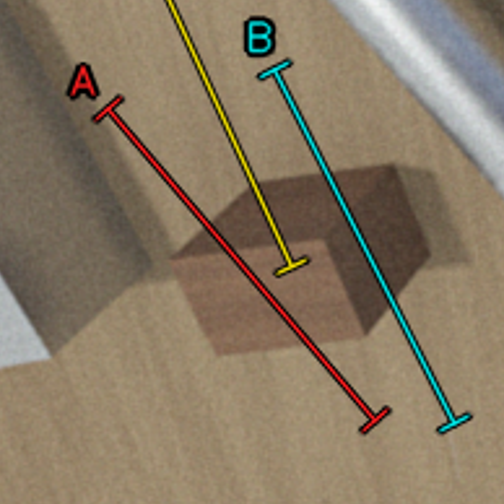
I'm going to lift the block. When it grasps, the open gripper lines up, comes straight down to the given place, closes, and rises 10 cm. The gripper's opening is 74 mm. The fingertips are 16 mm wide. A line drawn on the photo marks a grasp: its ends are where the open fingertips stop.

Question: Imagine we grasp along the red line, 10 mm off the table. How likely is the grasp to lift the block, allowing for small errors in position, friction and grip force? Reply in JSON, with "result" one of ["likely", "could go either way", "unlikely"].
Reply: {"result": "likely"}
